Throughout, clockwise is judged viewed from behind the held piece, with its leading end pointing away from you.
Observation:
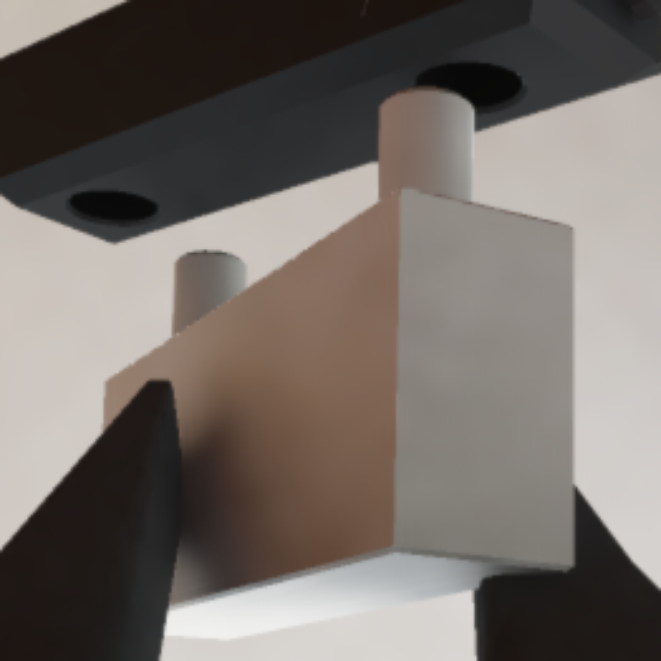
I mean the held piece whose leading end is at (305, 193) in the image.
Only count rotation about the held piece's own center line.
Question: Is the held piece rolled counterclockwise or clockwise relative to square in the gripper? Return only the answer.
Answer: clockwise
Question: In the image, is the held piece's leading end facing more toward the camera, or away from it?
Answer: away
